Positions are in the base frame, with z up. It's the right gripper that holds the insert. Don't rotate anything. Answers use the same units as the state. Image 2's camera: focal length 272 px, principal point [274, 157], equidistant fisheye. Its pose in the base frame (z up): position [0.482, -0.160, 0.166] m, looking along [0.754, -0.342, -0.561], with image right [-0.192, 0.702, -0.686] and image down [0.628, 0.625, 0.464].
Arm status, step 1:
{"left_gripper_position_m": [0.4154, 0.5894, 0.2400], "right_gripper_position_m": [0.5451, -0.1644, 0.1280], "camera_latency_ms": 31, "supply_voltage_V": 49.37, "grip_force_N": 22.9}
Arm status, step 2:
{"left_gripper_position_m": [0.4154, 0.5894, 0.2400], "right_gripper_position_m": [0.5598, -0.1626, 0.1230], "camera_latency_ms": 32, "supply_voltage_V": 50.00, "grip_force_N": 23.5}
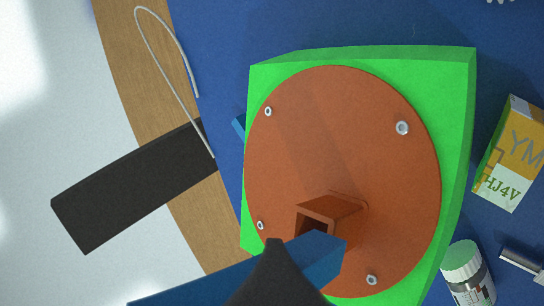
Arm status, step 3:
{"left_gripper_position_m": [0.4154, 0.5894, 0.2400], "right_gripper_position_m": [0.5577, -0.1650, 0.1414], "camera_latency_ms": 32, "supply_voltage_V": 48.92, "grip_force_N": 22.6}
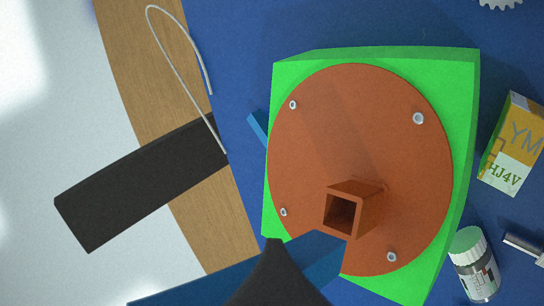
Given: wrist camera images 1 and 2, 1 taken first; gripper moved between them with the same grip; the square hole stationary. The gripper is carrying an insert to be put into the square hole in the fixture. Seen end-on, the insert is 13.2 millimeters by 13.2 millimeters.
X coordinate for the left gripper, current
0.4154 m
